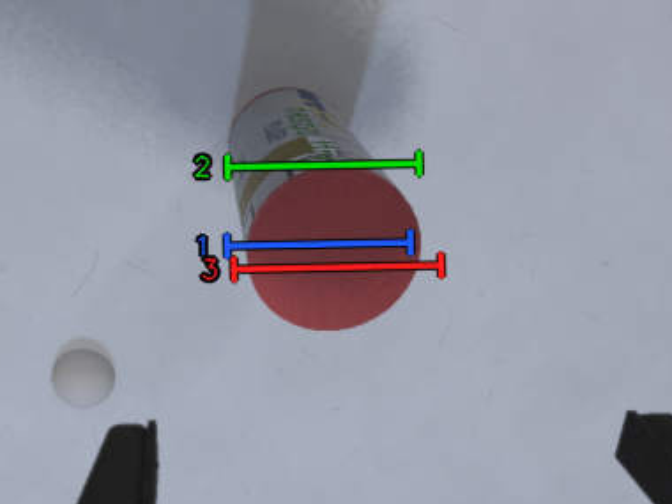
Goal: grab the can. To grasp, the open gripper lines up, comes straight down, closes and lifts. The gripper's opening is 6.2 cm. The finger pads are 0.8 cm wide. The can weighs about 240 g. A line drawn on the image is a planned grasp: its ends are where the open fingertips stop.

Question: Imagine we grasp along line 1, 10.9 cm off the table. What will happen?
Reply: It's held firmly, and lifts cleanly.
